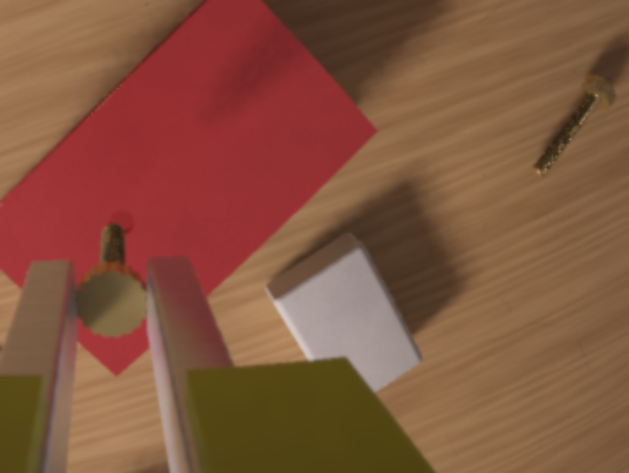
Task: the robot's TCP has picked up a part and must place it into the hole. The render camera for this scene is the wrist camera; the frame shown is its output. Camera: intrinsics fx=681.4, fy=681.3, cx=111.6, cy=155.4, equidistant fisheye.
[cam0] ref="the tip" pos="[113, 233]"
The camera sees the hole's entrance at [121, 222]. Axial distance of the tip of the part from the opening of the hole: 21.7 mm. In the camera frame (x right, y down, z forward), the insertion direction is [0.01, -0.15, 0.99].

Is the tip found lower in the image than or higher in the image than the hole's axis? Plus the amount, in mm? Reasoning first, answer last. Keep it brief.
Tip at [113, 233], hole at [121, 222]
Gap along the axis ≈ 21.7 mm
Pushed straight in, it lands at [113, 214]
Its miss has a component of 8.5 px up in the image
Scale that way ≈ 3.38 px/mm
Offset = 8.5 / 3.38 = 2.5 mm
Final answer: 2.5 mm higher

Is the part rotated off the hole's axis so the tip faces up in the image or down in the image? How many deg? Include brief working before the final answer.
Tip at [113, 233]
30 mm back along its center line: [112, 277]
If it were straight, that would be at [111, 270]
The difference has a component of 7.2 px down in the image
At about 4.43 px/mm, that's 7.2 / 4.43 = 1.6 mm
Its rear end leans asin(1.6 / 30) = 3° that way, so its tip points up in the image
Final answer: 3° up

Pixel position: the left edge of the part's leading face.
[101, 233]

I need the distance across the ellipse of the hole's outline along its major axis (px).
25

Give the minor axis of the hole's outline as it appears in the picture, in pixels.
24

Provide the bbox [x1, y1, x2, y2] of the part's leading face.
[101, 223, 124, 244]

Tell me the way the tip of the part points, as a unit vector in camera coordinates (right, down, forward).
[0.01, -0.20, 0.98]

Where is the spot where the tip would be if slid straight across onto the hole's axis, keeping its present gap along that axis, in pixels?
[122, 243]
